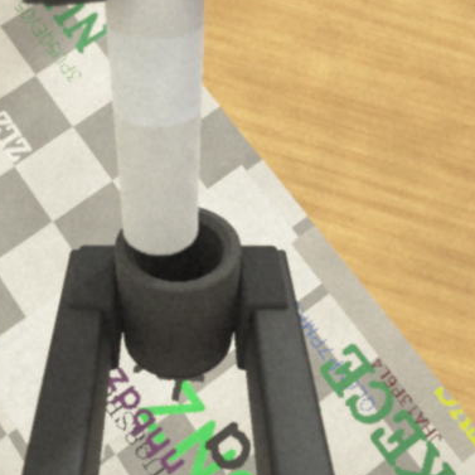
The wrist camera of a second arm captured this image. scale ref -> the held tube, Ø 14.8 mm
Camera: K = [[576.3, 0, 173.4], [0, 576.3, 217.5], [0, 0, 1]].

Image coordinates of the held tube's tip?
(160, 232)
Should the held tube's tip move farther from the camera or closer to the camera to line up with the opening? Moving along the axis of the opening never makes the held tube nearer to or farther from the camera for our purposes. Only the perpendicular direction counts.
Closer
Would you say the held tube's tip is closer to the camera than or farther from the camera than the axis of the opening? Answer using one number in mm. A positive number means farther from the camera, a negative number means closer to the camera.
1
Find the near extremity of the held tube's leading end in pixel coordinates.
(160, 255)
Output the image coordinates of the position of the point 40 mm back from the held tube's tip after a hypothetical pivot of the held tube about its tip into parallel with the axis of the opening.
(155, 41)
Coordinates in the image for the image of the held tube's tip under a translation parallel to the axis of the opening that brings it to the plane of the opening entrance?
(160, 238)
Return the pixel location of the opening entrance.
(177, 243)
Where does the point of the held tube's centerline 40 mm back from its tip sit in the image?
(155, 41)
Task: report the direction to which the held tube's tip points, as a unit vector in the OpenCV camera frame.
[0.00, 0.76, 0.65]
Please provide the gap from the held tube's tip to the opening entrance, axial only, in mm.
2 mm
